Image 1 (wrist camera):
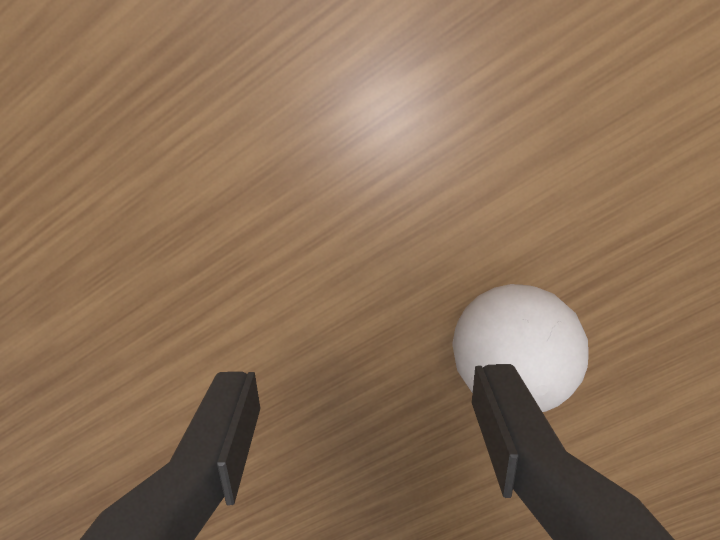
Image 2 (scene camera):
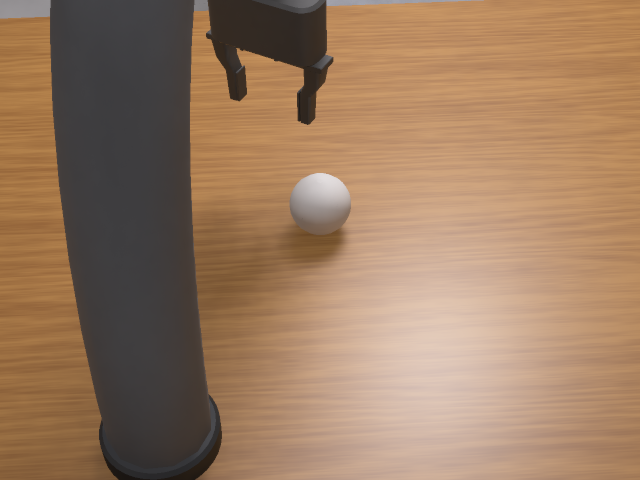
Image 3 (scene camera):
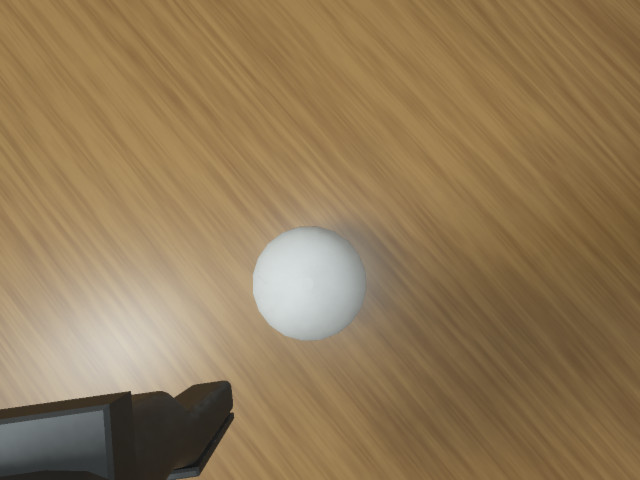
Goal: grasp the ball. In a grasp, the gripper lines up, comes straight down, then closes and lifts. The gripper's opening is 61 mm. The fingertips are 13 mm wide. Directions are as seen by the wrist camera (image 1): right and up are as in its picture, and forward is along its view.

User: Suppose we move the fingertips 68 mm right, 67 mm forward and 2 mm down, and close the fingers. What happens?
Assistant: It's held firmly, and lifts cleanly.

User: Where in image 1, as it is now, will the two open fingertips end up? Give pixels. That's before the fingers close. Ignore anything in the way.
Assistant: [449, 354] and [590, 350]

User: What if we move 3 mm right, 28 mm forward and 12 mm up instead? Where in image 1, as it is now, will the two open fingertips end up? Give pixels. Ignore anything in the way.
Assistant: [285, 333] and [462, 328]

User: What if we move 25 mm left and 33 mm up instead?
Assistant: [170, 272] and [384, 266]

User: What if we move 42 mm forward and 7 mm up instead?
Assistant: [283, 342] and [444, 337]

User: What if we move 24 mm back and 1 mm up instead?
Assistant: [235, 410] and [498, 403]

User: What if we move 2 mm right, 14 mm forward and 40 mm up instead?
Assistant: [273, 251] and [467, 246]

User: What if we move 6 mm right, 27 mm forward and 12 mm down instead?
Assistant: [293, 404] and [471, 399]

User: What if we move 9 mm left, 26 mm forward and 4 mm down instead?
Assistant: [249, 382] and [427, 377]
